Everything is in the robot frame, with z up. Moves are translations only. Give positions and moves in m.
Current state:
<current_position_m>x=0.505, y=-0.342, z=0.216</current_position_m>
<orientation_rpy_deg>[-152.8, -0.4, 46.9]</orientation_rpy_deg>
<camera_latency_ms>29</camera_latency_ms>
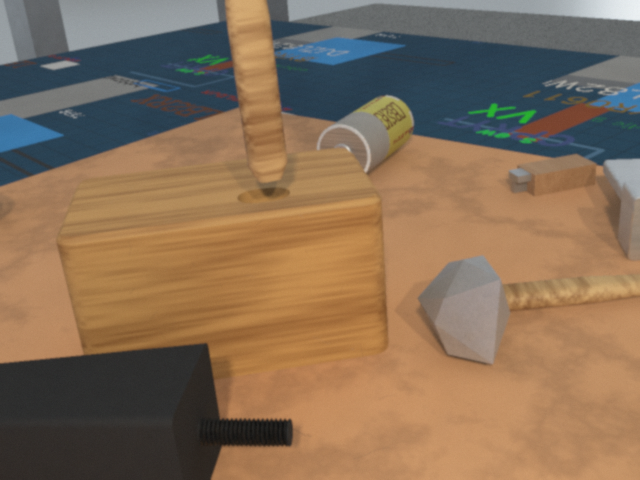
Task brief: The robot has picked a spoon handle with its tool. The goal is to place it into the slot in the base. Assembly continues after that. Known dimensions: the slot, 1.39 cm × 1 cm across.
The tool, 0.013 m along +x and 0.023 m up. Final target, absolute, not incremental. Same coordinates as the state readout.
x=0.518, y=-0.342, z=0.239
